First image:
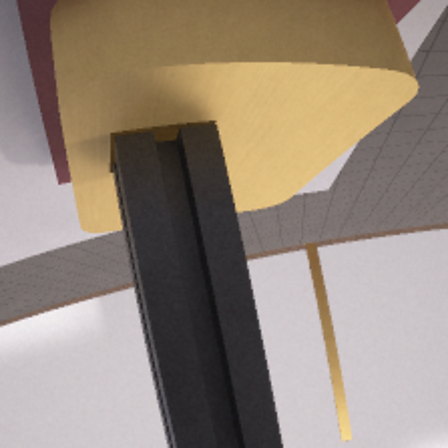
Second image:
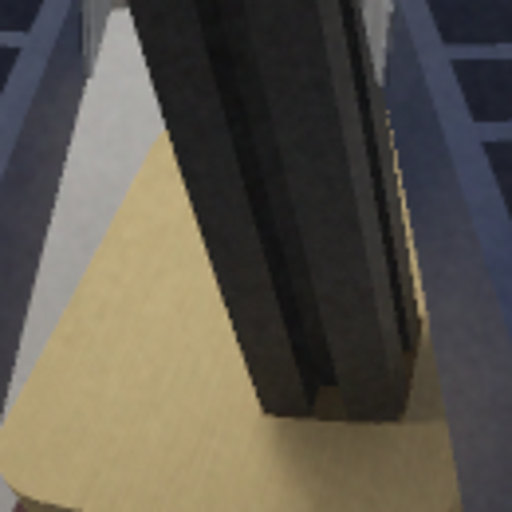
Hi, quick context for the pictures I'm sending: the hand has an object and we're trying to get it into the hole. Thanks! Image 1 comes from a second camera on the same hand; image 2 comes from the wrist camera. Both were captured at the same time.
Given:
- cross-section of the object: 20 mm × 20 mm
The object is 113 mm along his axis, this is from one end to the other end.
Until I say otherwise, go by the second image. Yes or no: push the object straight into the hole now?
Yes. It's lined up and straight, so slide it straight in.
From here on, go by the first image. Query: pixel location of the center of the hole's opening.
(159, 147)
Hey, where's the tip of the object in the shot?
(161, 150)
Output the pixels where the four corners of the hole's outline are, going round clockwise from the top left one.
(110, 132), (217, 120), (198, 160), (109, 172)
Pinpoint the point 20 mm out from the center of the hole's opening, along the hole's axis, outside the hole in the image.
(176, 233)
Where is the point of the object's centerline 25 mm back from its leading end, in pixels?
(182, 259)
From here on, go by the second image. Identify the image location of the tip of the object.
(342, 363)
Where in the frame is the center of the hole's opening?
(345, 366)
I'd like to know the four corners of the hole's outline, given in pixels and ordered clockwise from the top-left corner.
(294, 311), (423, 316), (403, 425), (261, 415)
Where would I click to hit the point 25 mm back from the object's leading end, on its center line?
(317, 257)
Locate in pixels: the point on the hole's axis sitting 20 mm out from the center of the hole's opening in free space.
(325, 283)
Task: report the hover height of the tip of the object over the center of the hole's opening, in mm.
0.7
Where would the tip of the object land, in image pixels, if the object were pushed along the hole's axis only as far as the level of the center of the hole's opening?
(343, 366)
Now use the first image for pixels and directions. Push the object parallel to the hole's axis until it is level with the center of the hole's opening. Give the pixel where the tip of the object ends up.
(160, 147)
